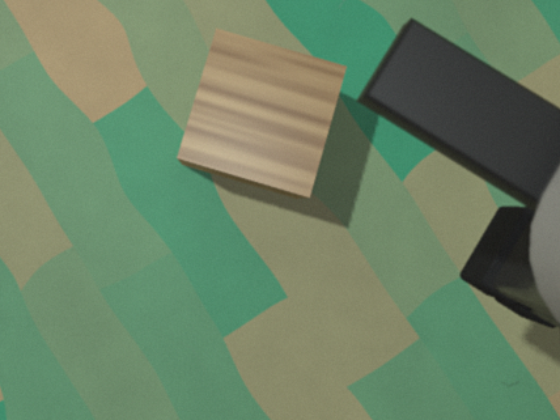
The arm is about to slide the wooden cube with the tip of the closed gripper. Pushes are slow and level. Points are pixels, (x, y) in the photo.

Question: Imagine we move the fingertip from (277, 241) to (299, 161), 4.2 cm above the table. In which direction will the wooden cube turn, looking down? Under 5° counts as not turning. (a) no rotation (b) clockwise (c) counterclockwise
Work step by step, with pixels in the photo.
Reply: In the photo, it goes mostly up.
The center of mass is at (258, 118). Projected to the push's height, it's at (261, 113).
The push's line passes right of the center of mass.
Pushing up, right of the center of mass, turns it counterclockwise.
Answer: c
